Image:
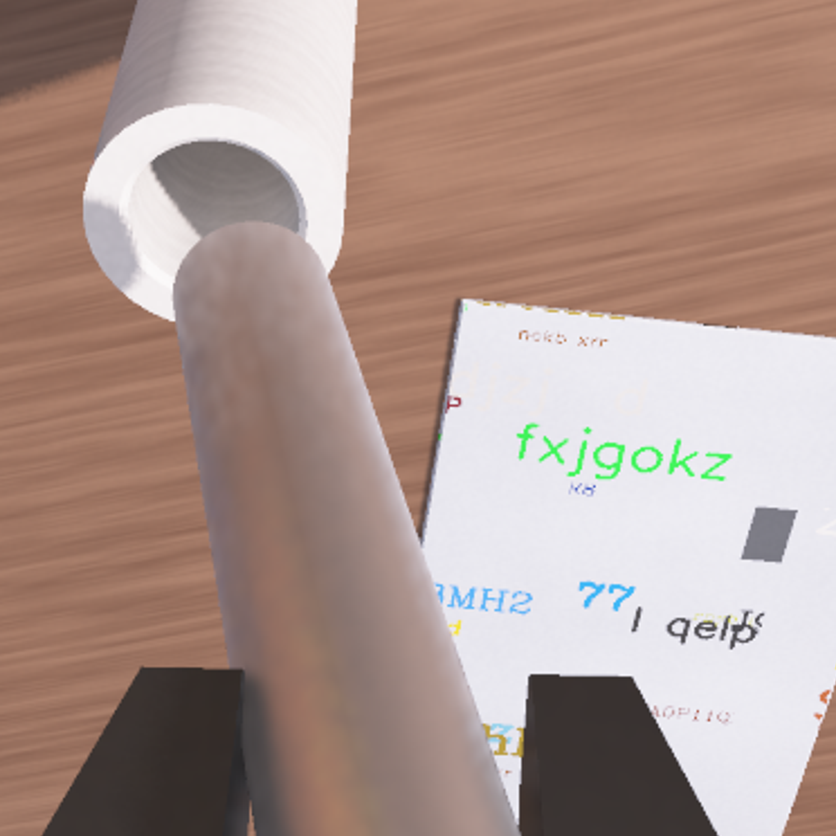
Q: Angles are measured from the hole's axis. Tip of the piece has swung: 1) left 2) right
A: 1
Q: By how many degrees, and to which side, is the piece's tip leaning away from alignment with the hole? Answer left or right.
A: 8 degrees, left
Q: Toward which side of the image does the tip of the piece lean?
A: Left
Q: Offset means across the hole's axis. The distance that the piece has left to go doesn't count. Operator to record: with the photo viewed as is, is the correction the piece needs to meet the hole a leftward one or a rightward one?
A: Leftward
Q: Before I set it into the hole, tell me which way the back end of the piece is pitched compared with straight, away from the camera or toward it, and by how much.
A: Toward the camera by 11°
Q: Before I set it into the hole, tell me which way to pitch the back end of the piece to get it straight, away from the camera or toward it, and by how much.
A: Away from the camera by 11°
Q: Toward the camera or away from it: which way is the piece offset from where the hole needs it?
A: Toward
